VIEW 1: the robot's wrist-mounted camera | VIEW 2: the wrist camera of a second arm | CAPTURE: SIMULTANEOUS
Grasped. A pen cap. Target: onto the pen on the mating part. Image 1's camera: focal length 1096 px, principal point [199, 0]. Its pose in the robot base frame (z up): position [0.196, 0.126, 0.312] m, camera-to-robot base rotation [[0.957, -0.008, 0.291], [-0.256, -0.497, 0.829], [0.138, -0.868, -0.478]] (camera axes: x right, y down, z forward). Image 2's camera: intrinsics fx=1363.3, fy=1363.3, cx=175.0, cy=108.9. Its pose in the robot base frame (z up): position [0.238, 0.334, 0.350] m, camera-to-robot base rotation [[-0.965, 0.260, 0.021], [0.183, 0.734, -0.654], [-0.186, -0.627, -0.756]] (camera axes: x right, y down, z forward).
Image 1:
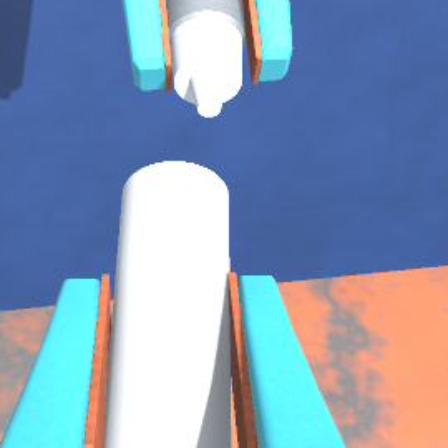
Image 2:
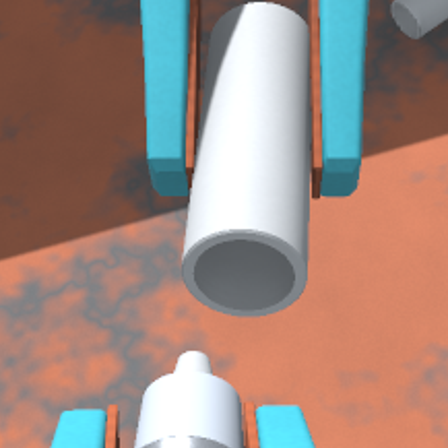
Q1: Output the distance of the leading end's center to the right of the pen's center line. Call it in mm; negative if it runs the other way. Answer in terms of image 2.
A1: 5.4
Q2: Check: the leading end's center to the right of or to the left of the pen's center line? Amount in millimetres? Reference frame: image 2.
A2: Right, 5.4 mm
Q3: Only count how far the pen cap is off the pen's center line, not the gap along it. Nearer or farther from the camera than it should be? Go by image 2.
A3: farther
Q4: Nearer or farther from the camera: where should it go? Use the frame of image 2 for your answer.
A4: nearer
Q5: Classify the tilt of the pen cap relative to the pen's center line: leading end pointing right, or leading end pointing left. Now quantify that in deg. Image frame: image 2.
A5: Left, 2°
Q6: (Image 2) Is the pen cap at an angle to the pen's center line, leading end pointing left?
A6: Yes
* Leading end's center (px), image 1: [175, 195]
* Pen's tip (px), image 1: [209, 109]
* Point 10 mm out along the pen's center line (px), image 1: [211, 159]
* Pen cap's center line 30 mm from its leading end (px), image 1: [168, 387]
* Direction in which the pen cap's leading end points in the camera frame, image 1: [0.01, -0.65, 0.76]
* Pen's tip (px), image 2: [194, 361]
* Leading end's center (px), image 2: [244, 276]
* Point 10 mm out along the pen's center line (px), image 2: [197, 295]
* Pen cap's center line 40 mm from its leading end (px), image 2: [259, 72]
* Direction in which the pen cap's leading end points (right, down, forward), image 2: [-0.09, 0.63, -0.77]
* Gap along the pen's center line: 15.0 mm
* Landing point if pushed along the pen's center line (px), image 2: [242, 373]
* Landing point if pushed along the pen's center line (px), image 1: [174, 118]
